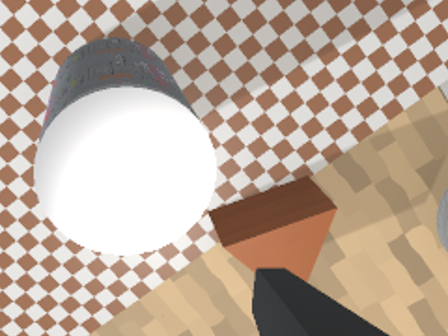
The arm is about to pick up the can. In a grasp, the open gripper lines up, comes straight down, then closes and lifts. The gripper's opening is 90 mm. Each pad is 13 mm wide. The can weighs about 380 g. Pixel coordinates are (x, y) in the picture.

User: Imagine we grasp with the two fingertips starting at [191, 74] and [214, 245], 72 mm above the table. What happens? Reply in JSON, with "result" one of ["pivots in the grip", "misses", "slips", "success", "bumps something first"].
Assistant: {"result": "bumps something first"}
